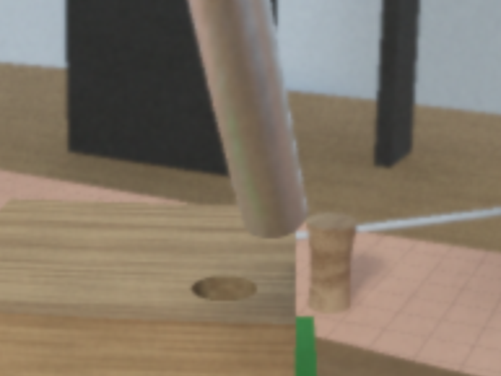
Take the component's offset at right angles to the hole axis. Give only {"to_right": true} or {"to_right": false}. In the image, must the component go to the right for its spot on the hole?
{"to_right": false}
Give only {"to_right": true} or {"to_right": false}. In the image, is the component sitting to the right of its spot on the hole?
{"to_right": true}
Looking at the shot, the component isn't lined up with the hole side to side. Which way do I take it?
Left
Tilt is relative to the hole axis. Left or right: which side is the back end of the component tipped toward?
Left
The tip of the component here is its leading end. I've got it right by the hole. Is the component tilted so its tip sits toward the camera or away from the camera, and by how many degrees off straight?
Tip away from the camera, 25°
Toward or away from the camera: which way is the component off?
Toward the camera
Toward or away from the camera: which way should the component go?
Away from the camera
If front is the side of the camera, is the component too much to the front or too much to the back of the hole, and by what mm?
Too much to the front, 3.9 mm.
